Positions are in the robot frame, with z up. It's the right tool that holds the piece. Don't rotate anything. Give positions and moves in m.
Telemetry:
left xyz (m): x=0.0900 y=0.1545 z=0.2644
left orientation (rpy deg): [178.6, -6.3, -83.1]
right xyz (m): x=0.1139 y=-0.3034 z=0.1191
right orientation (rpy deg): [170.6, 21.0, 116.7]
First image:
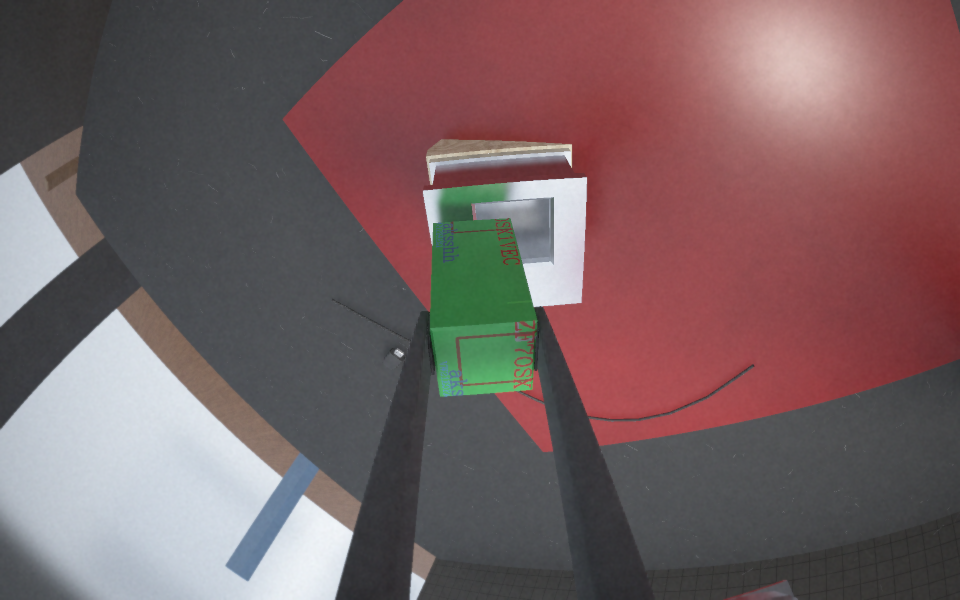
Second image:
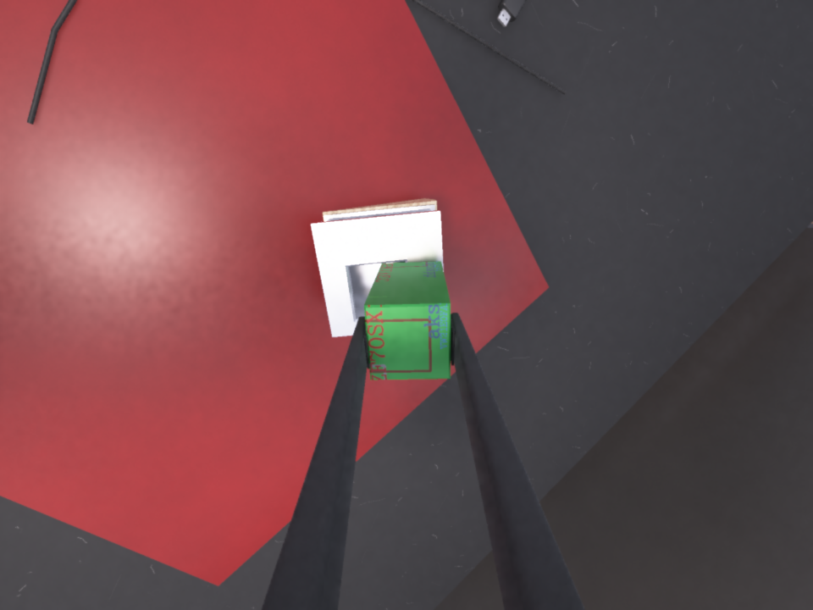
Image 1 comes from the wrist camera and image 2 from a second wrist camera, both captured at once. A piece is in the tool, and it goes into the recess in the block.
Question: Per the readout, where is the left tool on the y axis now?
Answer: 0.1545
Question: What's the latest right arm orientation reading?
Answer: [170.6, 21.0, 116.7]
